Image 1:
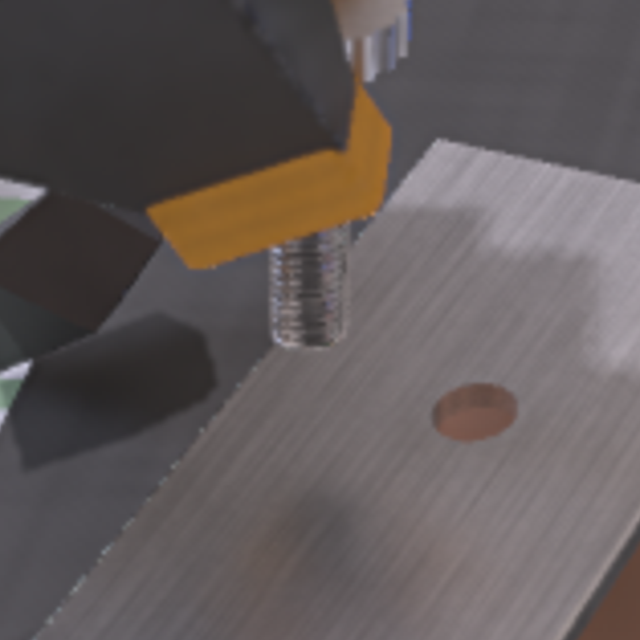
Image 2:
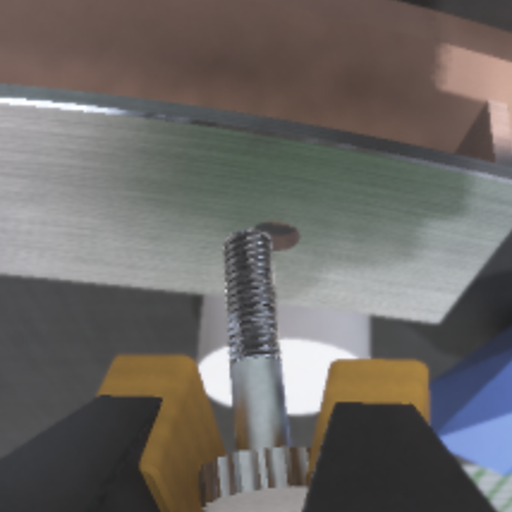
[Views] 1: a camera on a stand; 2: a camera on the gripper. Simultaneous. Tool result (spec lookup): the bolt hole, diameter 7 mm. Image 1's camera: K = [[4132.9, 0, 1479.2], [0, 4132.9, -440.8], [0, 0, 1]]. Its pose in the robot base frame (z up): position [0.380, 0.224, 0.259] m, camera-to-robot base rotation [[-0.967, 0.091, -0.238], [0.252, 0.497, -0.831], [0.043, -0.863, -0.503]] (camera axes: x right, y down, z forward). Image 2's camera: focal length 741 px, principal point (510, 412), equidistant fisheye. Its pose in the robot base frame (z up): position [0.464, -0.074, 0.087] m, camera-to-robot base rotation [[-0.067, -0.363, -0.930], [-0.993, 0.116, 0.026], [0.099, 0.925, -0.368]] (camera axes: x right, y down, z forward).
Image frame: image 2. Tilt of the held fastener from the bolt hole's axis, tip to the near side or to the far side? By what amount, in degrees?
Near side, 4 deg
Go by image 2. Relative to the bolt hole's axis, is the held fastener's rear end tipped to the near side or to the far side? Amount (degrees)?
Far side, 4 deg
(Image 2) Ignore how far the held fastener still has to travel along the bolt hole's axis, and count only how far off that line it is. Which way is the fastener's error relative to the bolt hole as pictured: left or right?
Left
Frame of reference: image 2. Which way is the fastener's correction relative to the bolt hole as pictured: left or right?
Right
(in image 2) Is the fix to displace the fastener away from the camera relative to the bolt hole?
Yes
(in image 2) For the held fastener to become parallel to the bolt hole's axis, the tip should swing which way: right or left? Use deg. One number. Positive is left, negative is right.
-7
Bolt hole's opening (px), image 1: (474, 412)
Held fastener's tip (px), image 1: (309, 332)
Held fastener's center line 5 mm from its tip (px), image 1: (310, 279)
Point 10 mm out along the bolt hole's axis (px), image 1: (465, 317)
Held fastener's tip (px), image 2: (247, 241)
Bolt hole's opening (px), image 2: (274, 236)
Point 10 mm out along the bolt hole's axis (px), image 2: (270, 298)
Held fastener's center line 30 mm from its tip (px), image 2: (269, 494)
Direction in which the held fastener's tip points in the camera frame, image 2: [-0.19, -0.95, 0.26]
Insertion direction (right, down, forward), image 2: [-0.10, -0.92, 0.37]
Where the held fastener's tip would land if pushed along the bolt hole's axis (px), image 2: (254, 179)
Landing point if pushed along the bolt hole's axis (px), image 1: (320, 420)
